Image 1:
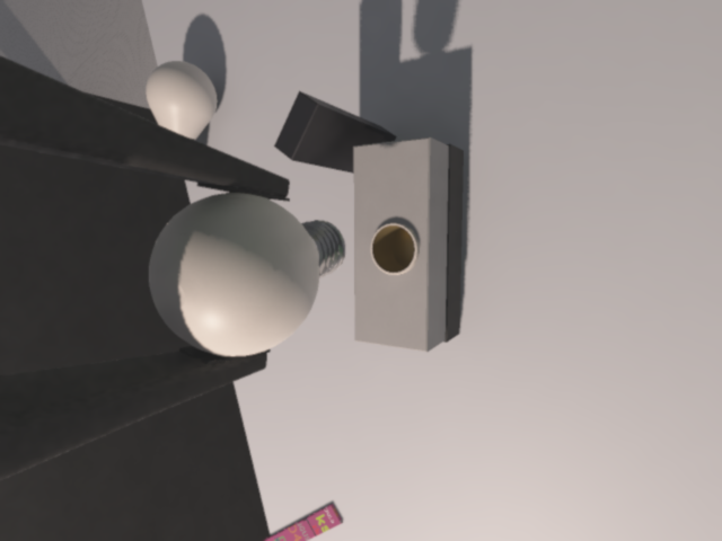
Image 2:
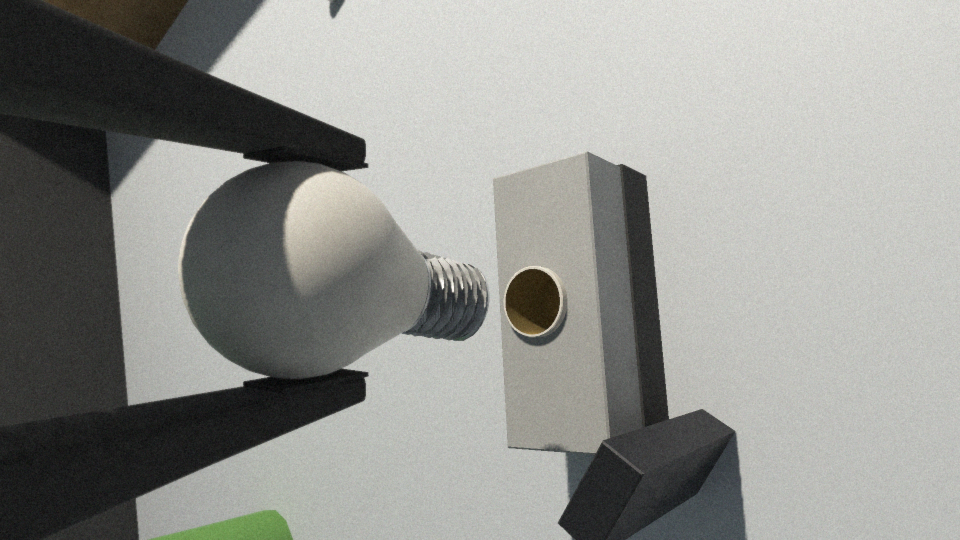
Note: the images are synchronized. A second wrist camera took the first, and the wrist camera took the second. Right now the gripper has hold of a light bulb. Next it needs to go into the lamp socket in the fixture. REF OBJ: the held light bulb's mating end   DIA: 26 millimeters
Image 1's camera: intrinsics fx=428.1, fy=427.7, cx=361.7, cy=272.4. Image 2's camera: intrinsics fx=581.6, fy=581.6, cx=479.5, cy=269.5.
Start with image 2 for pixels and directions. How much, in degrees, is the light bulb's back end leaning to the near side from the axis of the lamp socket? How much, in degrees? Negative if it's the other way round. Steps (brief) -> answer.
Leading end at [463, 302]
50 mm back along its center line: [328, 275]
If it were straight, that would be at [338, 296]
The difference has a component of 13.6 px to the far side
At about 2.32 px/mm, that's 13.6 / 2.32 = 5.9 mm
Its back end leans asin(5.9 / 50) = 7° that way, so its leading end points to the near side
Answer: -7
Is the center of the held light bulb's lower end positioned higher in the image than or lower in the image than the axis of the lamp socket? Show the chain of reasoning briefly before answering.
Leading end at [463, 302], lamp socket at [531, 301]
Gap along the axis ≈ 54.0 mm
Pushed straight in, it lands at [552, 307]
Its miss has a component of 4.6 px toward the bottom of the picture
Scale that way ≈ 2.47 px/mm
Offset = 4.6 / 2.47 = 1.9 mm
Answer: lower
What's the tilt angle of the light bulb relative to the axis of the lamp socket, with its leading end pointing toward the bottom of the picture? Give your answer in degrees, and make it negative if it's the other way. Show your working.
Leading end at [463, 302]
50 mm back along its center line: [328, 275]
If it were straight, that would be at [338, 296]
The difference has a component of 20.0 px toward the top of the picture
At about 3.77 px/mm, that's 20.0 / 3.77 = 5.3 mm
Its back end leans asin(5.3 / 50) = 6° that way, so its leading end points toward the bottom of the picture
Answer: 6
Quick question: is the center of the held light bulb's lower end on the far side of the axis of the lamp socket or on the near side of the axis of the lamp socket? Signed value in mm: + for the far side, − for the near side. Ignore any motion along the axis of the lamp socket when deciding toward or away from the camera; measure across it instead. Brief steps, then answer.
Image 2: leading end at [463, 302], lamp socket at [531, 301]
Image 1: leading end at [322, 246], lamp socket at [392, 249]
Let g be the gap along the axis, d the offset away from image 2's camera, and s the offset downward in image 2
s ≈ 1.9 mm
In image 2 it looks 22.1 mm out along the axis: 0.56 g + 0.83 d - 0.01 s = 22.1
In image 1 it looks 32.4 mm out along the axis: 0.45 g - 0.87 d - 0.22 s = 32.4
Solving: g = 54.0 mm, d = -9.8 mm
Answer: -9.8
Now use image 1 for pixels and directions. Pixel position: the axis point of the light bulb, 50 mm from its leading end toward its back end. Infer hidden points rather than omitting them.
[254, 269]
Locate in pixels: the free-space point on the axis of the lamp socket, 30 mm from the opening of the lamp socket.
[366, 251]
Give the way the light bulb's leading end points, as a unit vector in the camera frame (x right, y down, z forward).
[0.41, -0.22, 0.88]
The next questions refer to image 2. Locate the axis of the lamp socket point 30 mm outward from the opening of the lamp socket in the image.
[486, 298]
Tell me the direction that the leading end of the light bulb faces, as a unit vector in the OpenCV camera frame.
[0.71, 0.18, 0.68]
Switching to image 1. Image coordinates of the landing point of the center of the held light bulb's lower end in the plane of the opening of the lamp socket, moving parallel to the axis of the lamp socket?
[377, 243]
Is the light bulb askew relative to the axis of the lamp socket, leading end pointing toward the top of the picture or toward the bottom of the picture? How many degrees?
up, 7°
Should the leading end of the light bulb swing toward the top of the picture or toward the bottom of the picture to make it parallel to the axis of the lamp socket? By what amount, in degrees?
down, 7°
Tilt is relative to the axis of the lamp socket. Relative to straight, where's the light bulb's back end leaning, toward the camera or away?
It's leaning toward the camera.
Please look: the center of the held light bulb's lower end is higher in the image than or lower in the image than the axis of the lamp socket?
higher
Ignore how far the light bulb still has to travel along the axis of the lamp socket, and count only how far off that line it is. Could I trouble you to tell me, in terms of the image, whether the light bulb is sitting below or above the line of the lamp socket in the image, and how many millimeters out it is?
Above, 4.1 mm
